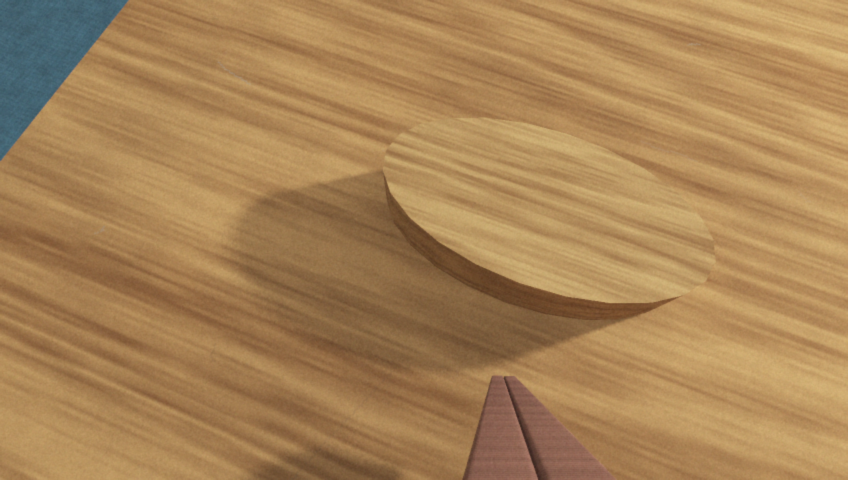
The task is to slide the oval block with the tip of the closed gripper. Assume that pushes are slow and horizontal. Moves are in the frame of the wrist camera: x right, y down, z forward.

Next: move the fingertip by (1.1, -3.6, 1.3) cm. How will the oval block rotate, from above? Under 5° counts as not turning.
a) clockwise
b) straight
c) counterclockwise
b

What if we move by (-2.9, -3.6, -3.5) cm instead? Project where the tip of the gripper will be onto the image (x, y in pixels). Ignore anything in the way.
(344, 238)
